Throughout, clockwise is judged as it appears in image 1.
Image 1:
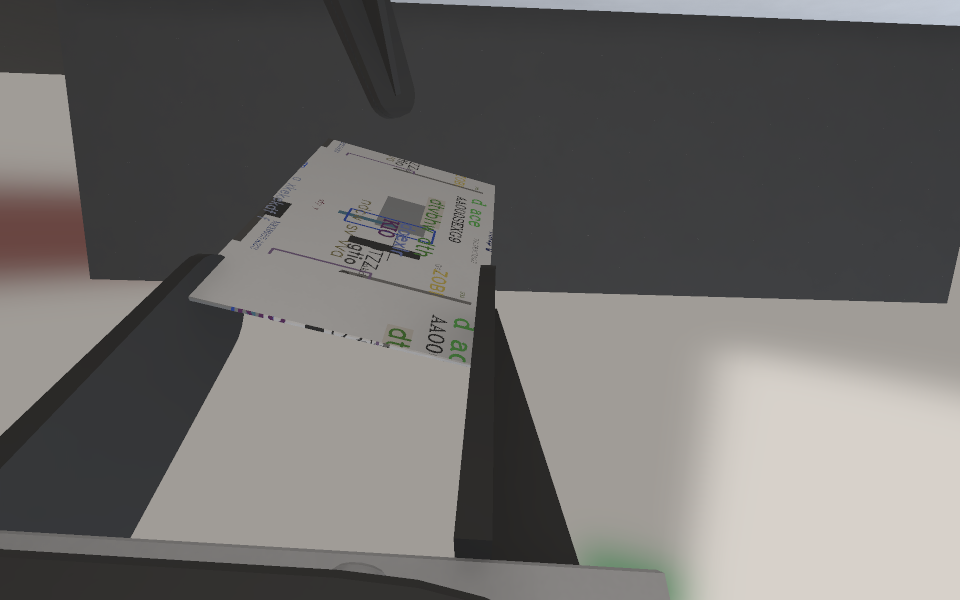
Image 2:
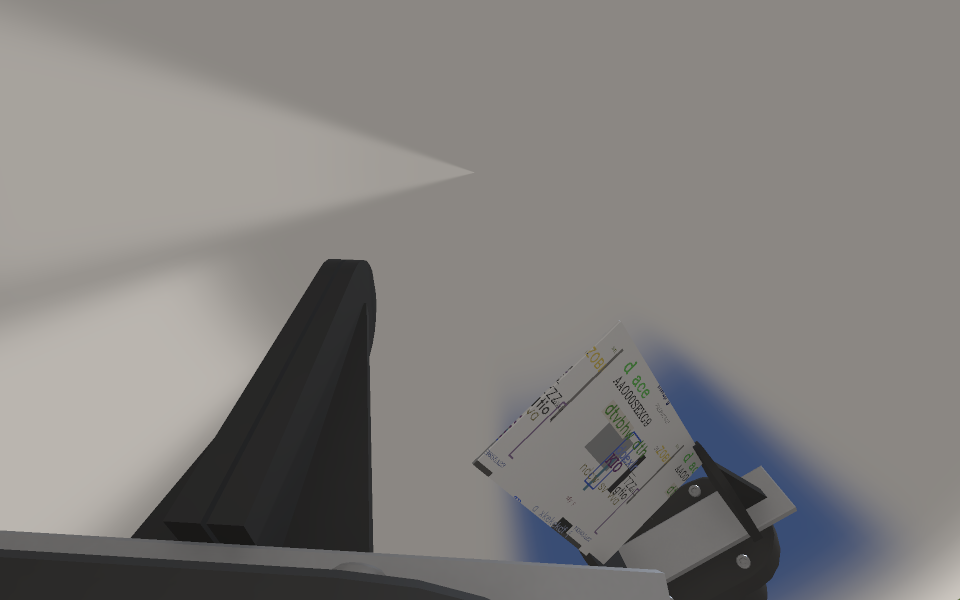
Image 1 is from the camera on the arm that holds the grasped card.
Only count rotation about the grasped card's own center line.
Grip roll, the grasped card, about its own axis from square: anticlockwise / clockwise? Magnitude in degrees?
clockwise, 14.8 degrees
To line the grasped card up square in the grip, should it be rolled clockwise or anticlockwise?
anticlockwise
